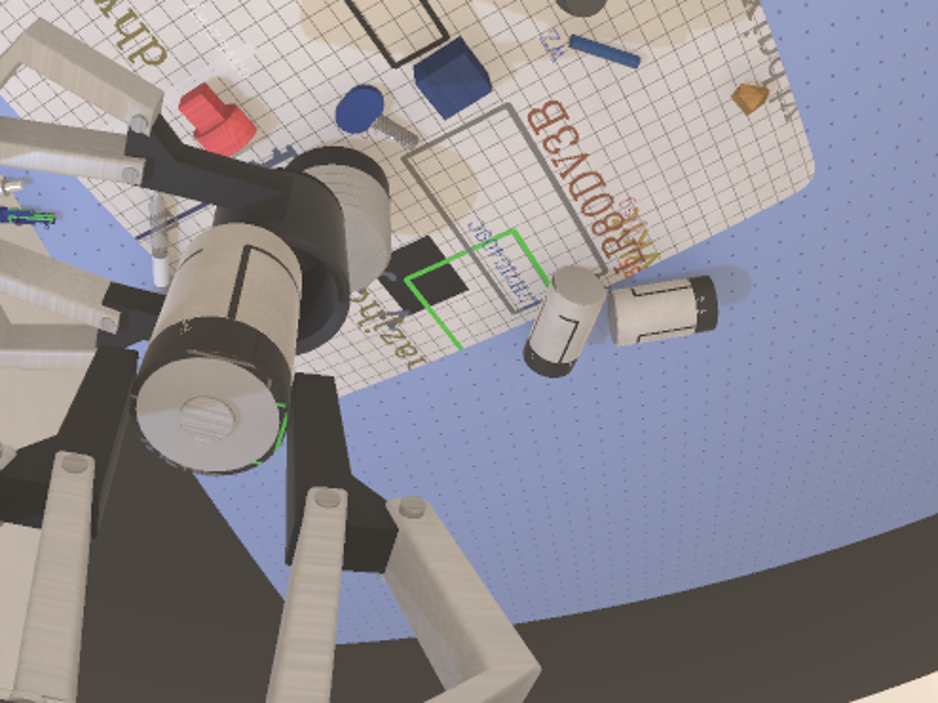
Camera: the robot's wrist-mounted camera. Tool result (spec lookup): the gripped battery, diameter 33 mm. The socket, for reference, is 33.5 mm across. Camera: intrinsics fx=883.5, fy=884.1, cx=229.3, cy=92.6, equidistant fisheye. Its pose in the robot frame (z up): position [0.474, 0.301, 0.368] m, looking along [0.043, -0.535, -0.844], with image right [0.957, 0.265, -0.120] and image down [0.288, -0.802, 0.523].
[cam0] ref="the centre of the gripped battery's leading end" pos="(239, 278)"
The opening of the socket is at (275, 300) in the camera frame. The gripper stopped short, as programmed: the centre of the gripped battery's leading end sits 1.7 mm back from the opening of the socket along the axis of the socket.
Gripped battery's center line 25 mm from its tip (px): (228, 327)
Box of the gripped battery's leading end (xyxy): [178, 223, 301, 330]
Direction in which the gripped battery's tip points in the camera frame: [0.12, -0.28, 0.95]
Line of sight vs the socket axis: 35°
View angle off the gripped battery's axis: 29°
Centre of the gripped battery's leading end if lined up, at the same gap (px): (275, 304)
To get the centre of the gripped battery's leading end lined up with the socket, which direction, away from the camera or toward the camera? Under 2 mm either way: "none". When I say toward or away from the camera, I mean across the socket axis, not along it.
Away
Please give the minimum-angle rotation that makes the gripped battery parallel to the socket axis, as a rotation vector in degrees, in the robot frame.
[4, 4, -1]
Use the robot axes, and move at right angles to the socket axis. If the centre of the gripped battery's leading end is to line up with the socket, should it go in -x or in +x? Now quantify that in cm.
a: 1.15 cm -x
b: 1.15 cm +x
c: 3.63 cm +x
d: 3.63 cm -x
b
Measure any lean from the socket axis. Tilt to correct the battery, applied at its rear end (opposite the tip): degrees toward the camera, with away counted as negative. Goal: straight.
-5°
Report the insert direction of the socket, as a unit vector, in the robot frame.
[0.00, -0.18, -0.98]
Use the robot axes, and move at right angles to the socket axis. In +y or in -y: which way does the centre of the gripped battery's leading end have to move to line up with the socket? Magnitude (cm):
-y, 0.48 cm
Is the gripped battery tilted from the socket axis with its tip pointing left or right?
Right
